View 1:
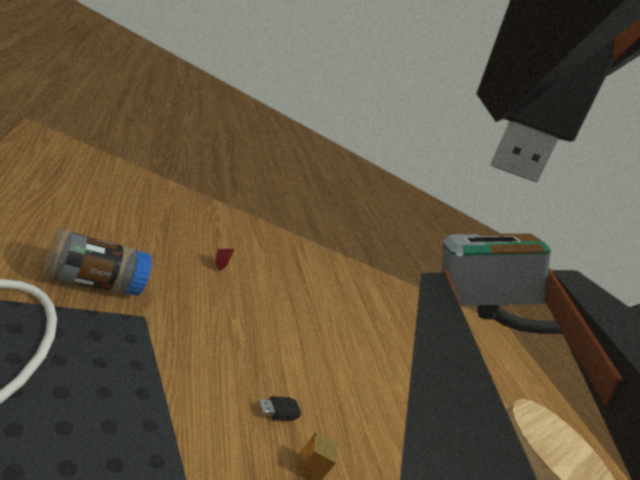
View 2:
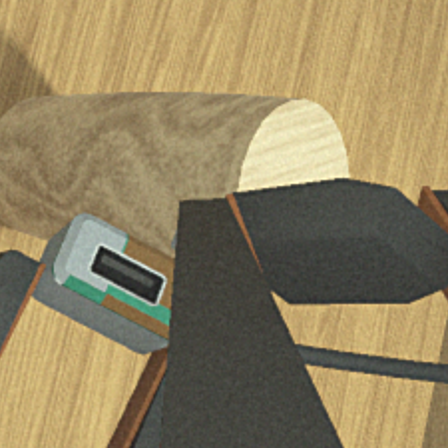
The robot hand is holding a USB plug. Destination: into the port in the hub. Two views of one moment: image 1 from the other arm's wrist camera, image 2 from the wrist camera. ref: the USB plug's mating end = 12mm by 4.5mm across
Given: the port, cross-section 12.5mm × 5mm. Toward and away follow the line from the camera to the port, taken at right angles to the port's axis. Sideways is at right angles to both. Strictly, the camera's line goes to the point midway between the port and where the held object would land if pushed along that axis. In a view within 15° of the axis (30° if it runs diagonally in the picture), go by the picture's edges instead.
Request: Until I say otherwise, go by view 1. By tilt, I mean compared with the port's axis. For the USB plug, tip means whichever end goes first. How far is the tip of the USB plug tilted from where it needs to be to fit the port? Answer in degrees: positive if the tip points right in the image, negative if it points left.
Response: -20°
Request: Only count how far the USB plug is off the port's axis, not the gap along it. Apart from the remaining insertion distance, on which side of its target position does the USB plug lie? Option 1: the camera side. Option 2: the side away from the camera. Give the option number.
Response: 2
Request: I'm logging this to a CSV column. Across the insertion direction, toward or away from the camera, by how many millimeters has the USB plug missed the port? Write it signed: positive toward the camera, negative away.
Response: -3.3
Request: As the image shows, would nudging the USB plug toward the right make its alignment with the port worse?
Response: Yes
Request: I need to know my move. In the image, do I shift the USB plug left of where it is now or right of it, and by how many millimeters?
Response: Left of it, 4.0 mm
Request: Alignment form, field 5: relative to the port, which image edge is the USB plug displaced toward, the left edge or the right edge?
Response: Right edge
